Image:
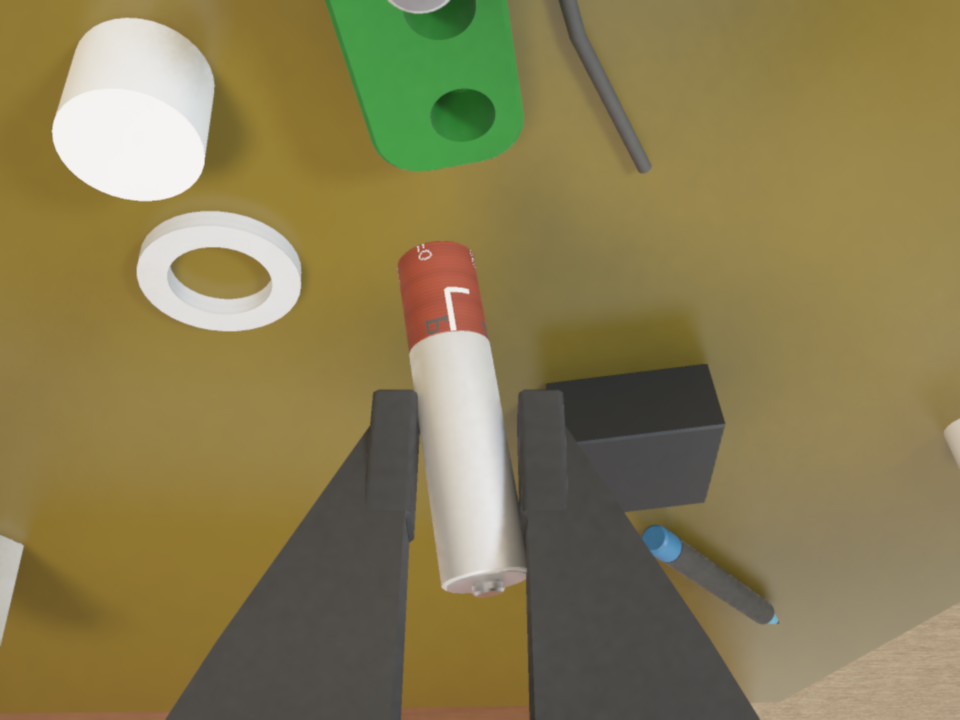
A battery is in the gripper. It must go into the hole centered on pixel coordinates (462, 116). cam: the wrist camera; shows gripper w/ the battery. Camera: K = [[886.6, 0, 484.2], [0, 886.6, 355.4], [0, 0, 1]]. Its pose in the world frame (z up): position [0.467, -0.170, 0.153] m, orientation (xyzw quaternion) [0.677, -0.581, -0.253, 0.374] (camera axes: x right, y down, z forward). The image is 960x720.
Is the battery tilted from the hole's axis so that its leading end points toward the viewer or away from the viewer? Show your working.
If it were straight, the battery would be seen about 47° from end-on
It's seen about 58° from end-on
Its tail end leans 58 - 47 = 11° away from the viewer, so its leading end points toward the viewer
=> Toward

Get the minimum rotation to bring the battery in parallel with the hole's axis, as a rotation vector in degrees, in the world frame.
[-6, 10, 0]

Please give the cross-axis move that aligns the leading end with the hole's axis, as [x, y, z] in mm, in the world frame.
[-15.0, -10.6, 0.0]

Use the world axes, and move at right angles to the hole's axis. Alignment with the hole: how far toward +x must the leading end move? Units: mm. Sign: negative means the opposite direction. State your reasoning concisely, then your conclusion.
Move to the right ≈ 6.6 mm, along [0.24, -0.97, 0.00]
Move away from the viewer ≈ 17.1 mm, along [-0.97, -0.24, 0.00]
x: 6.6 × 0.24 + 17.1 × -0.97 = -15.0 mm
=> -15.0

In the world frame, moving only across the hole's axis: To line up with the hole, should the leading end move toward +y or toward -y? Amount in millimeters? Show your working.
Move to the right ≈ 6.6 mm, along [0.24, -0.97, 0.00]
Move away from the viewer ≈ 17.1 mm, along [-0.97, -0.24, 0.00]
y: 6.6 × -0.97 + 17.1 × -0.24 = -10.5 mm
=> -y, 10.5 mm

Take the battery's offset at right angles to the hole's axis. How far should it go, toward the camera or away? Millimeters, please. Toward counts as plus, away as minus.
-17.1 mm
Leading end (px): (435, 260)
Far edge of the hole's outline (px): (465, 141)
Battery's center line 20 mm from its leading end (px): (456, 393)
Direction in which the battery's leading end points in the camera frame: [-0.16, -0.89, 0.43]
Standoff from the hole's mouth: 51.4 mm
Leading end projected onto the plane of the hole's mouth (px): (417, 38)
